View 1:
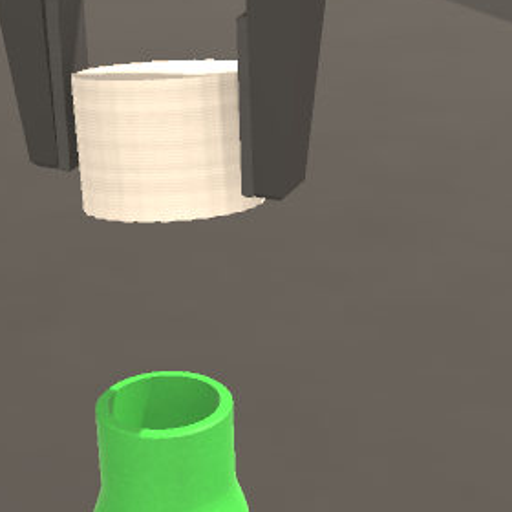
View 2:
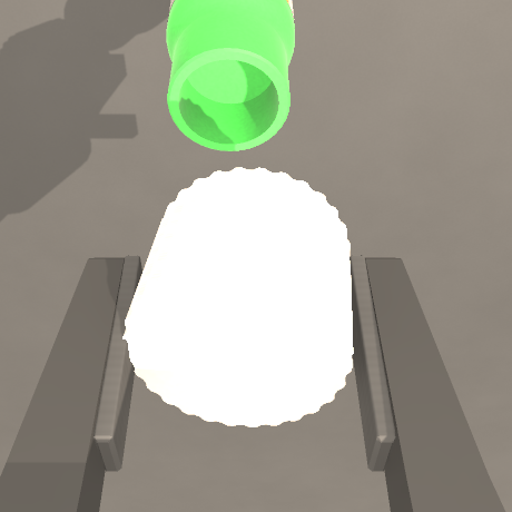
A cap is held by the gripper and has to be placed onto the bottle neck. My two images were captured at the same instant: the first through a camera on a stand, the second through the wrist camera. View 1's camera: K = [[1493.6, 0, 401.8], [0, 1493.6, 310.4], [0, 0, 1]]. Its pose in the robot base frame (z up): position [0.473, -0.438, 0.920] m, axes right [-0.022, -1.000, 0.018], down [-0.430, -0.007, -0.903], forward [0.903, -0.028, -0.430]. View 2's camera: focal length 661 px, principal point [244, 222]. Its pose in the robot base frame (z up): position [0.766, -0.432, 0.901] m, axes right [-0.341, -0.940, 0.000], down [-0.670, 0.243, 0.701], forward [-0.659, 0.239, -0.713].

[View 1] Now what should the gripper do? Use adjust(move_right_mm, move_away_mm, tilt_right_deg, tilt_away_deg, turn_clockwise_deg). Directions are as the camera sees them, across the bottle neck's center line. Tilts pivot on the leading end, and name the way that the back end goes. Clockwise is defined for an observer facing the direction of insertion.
adjust(-3.5, 2.5, 1, -11, 0)
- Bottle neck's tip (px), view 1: [164, 401]
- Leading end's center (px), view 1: [175, 203]
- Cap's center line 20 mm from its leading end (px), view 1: [165, 77]
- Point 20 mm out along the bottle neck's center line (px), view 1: [158, 296]
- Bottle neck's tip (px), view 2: [228, 104]
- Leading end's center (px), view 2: [253, 249]
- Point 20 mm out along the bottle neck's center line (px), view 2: [226, 172]
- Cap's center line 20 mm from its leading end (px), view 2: [237, 346]
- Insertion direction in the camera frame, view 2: [0.00, -0.70, 0.71]
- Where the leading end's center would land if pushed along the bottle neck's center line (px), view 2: [251, 106]
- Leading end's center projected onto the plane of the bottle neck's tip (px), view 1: [185, 407]
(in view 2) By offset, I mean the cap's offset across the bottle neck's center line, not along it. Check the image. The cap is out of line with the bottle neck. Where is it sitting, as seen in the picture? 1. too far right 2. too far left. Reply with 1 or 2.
1
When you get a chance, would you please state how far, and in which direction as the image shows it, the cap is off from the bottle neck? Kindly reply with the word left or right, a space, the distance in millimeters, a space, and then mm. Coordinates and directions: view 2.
right 4.3 mm
